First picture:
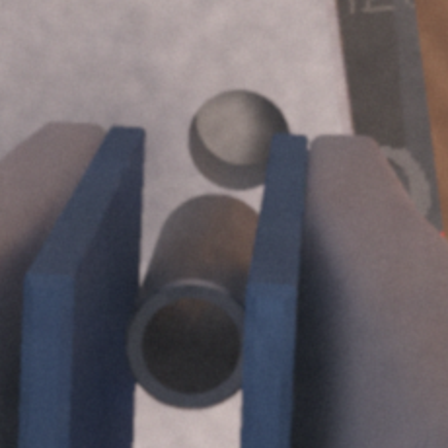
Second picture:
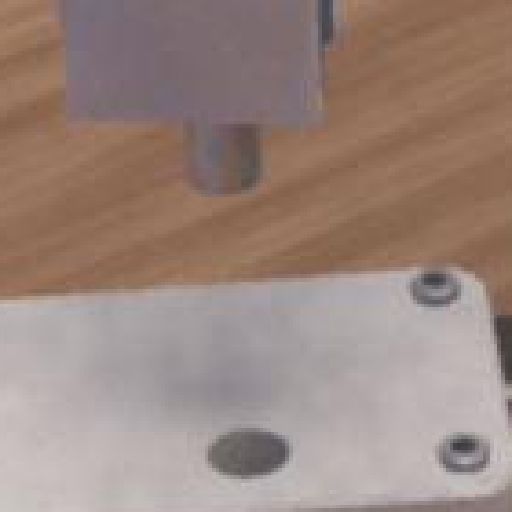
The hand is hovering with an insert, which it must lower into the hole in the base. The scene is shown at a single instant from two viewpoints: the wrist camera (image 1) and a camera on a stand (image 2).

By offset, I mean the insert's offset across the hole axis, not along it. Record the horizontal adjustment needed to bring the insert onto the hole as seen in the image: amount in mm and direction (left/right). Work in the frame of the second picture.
0.6 mm right
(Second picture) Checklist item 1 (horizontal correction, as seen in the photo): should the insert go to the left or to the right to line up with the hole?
Right
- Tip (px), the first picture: (214, 249)
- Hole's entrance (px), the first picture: (239, 140)
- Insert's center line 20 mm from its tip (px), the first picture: (193, 338)
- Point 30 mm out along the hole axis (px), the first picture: (217, 228)
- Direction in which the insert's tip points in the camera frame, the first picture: [-0.03, -0.12, 0.99]
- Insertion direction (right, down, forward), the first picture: [-0.03, -0.12, 0.99]
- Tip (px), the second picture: (224, 174)
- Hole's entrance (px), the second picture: (248, 453)
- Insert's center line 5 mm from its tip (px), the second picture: (221, 130)
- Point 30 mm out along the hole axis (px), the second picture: (232, 204)
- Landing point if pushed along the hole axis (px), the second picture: (242, 453)
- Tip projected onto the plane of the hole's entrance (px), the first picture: (239, 147)
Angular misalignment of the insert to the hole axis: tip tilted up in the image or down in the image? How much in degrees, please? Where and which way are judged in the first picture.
0 deg
